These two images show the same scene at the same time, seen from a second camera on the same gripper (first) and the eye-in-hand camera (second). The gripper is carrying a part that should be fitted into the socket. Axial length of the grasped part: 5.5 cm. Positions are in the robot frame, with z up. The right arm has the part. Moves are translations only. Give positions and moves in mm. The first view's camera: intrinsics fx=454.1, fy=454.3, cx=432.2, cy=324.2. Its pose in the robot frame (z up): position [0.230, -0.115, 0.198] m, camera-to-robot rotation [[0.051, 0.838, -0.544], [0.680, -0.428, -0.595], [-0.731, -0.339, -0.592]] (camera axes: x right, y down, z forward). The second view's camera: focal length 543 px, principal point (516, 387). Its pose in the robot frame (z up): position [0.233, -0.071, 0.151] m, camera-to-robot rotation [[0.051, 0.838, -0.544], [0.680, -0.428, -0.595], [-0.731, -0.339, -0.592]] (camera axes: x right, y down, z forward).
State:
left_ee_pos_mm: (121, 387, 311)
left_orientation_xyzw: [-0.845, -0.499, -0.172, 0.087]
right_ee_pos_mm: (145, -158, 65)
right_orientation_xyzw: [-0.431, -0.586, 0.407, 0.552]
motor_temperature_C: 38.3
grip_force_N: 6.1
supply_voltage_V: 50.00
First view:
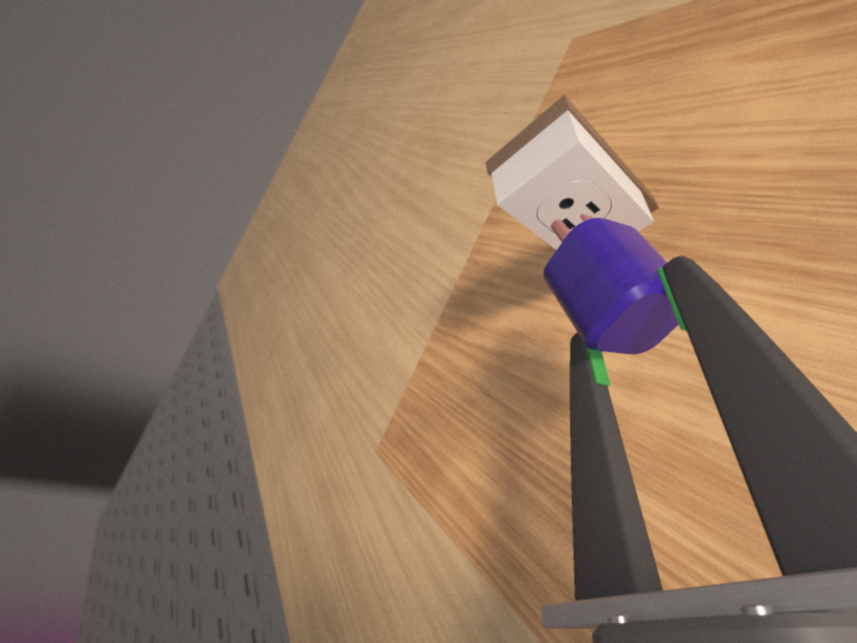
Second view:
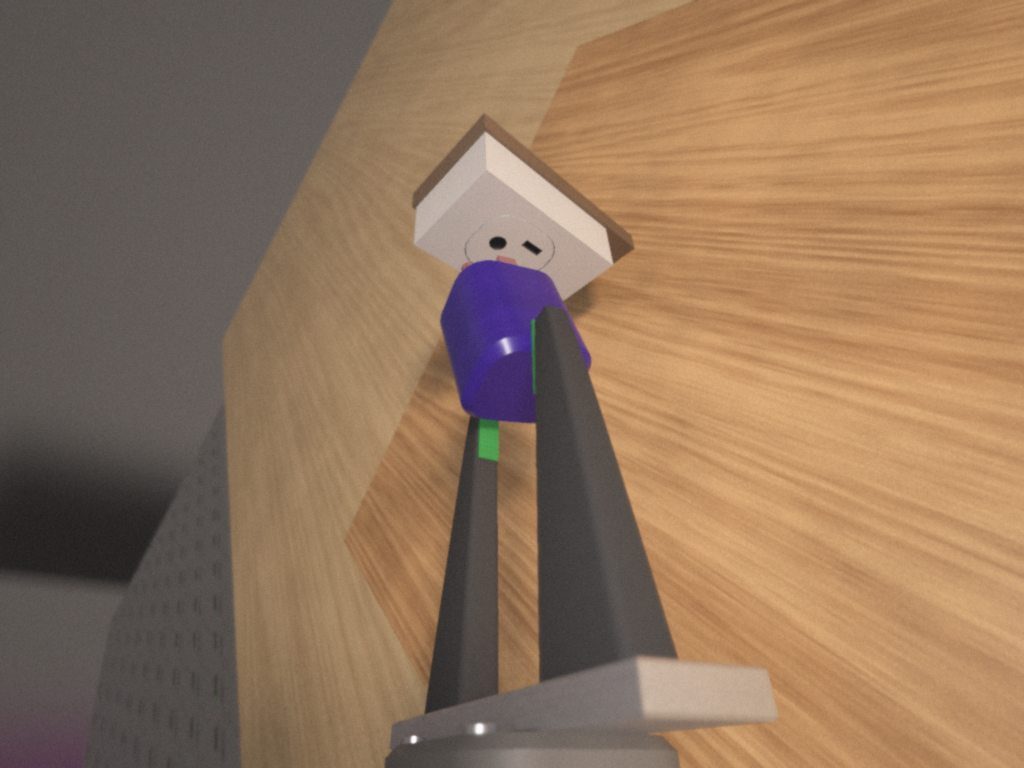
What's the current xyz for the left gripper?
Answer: (121, 387, 311)

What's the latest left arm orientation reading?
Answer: [-0.845, -0.499, -0.172, 0.087]

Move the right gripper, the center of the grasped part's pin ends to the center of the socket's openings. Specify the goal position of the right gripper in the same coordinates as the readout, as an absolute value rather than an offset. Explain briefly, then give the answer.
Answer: Now at (145, -158, 65)
Move by (-19, 0, -13)
x: 145 - 19 = 126
y: -158 + 0 = -158
z: 65 - 13 = 52
Answer: (126, -158, 52)
